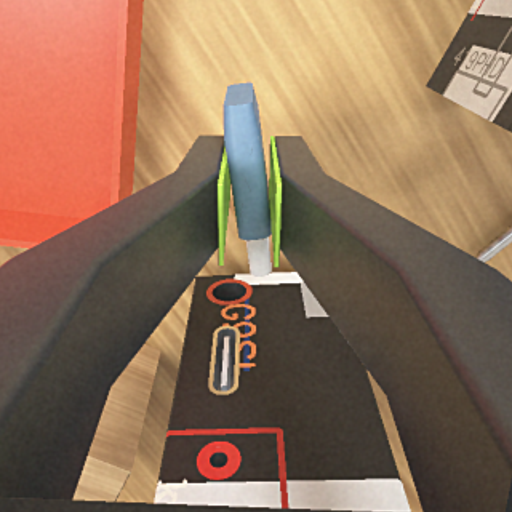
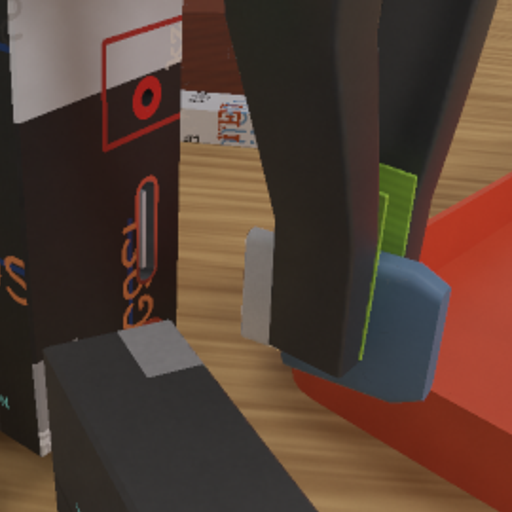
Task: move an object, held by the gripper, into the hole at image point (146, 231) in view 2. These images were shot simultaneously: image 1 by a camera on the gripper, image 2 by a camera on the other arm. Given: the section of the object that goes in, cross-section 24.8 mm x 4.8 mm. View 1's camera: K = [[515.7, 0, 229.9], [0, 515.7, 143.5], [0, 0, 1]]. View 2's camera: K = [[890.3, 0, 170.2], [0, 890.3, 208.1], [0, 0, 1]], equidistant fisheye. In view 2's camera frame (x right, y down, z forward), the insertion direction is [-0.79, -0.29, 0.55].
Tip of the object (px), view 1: (260, 250)
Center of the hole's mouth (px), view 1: (225, 357)
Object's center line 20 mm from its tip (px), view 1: (250, 174)
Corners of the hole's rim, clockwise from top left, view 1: (217, 329), (236, 328), (233, 390), (212, 391)
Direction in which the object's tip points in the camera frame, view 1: [0.14, 0.95, 0.29]
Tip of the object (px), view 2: (248, 283)
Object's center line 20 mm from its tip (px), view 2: (340, 313)
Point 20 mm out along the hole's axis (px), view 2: (217, 259)
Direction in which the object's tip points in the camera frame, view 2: [-0.83, -0.25, 0.50]
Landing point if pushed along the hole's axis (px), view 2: (113, 228)
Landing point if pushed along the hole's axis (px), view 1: (266, 369)

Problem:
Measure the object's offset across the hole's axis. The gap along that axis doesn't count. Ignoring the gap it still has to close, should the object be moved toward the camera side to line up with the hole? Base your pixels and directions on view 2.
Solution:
No

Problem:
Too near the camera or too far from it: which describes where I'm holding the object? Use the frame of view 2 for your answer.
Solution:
Too near the camera.

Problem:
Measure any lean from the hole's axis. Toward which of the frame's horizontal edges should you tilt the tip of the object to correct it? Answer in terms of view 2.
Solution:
Toward the top edge

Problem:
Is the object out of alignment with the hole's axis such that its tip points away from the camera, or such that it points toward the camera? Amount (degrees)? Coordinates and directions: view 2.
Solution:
3° toward

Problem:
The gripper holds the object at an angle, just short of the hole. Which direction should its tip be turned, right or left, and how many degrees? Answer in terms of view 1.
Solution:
Left, 4 degrees

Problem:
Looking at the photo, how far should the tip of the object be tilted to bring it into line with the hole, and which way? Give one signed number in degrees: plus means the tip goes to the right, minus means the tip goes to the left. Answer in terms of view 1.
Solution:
-4°
